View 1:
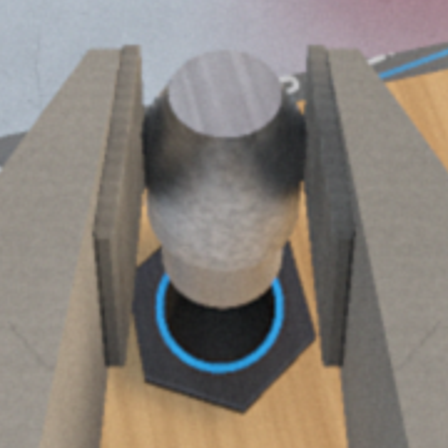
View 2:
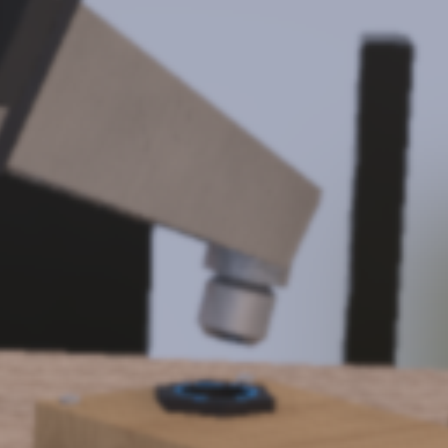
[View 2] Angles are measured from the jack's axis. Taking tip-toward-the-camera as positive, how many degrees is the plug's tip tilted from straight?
5 degrees

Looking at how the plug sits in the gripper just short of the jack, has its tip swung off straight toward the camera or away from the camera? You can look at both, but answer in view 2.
Its tip has swung 5° toward the camera.

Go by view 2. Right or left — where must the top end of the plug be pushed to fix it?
It must be pushed to the left.

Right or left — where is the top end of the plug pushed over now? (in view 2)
It is pushed over to the right.

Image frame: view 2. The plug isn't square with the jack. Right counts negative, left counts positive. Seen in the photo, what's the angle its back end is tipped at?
-11°

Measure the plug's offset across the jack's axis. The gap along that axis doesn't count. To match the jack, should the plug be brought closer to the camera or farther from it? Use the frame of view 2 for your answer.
Closer

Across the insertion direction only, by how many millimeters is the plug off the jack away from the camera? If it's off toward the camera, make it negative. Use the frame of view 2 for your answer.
+0.9 mm

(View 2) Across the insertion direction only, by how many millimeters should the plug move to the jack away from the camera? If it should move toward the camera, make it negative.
-0.9 mm

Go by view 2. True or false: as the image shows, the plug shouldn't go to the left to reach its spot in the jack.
False
